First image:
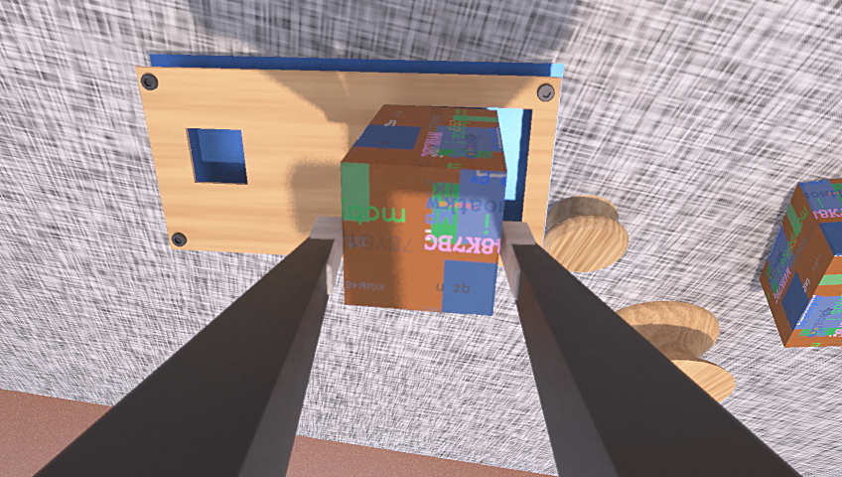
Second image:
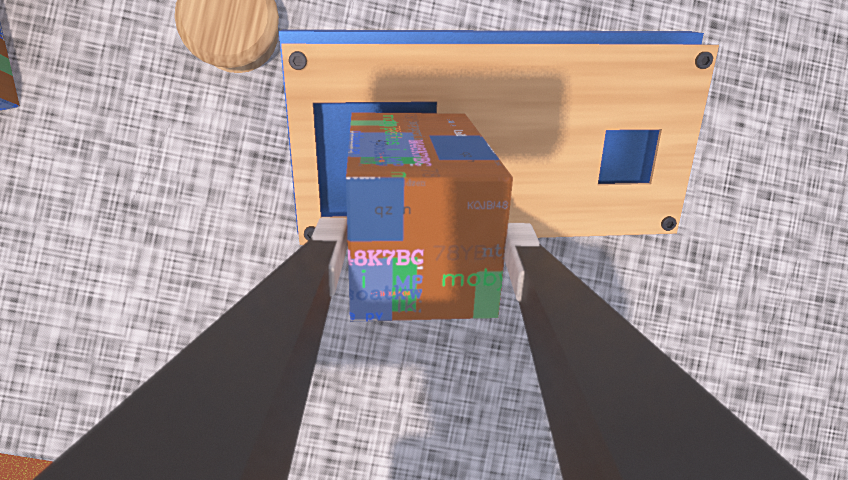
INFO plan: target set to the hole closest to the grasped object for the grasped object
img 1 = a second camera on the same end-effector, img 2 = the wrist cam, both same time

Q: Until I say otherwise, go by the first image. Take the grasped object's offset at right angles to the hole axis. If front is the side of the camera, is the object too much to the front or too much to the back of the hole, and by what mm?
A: Too much to the front, 1.0 mm.
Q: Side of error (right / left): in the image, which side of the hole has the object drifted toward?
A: Left
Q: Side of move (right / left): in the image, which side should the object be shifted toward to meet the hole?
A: Right
